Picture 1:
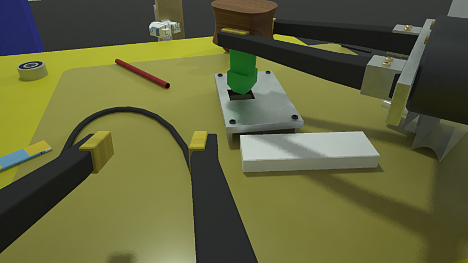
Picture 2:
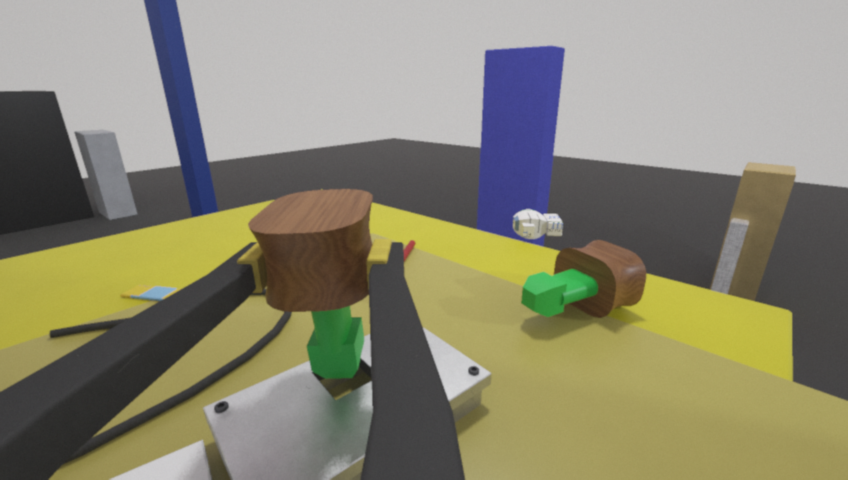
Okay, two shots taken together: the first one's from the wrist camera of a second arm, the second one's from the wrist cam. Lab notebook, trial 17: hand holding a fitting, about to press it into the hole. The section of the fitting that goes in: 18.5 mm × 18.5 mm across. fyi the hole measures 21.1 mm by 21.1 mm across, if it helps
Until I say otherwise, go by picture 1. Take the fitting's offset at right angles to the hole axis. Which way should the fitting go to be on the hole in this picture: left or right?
left
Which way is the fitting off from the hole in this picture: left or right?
right
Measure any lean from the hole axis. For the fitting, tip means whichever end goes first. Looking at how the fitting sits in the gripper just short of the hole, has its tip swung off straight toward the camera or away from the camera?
Its tip has swung 3° away from the camera.
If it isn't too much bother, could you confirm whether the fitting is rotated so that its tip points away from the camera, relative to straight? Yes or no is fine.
Yes
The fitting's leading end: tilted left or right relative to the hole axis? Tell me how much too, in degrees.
1° left
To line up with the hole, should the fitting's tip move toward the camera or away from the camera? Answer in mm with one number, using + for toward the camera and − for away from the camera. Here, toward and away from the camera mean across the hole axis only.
-2.0
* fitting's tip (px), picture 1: (242, 90)
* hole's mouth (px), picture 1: (240, 94)
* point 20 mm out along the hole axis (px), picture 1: (241, 72)
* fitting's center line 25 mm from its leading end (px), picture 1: (242, 63)
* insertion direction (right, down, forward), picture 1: [0.00, 0.84, 0.55]
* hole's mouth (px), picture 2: (345, 374)
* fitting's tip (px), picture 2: (341, 369)
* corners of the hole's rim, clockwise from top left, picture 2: (312, 372), (354, 352), (379, 376), (335, 399)
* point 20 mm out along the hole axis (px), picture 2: (342, 335)
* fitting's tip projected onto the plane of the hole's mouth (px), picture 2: (342, 377)
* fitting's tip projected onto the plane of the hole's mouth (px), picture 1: (242, 95)
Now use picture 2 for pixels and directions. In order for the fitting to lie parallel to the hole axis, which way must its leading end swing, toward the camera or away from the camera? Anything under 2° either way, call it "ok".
ok
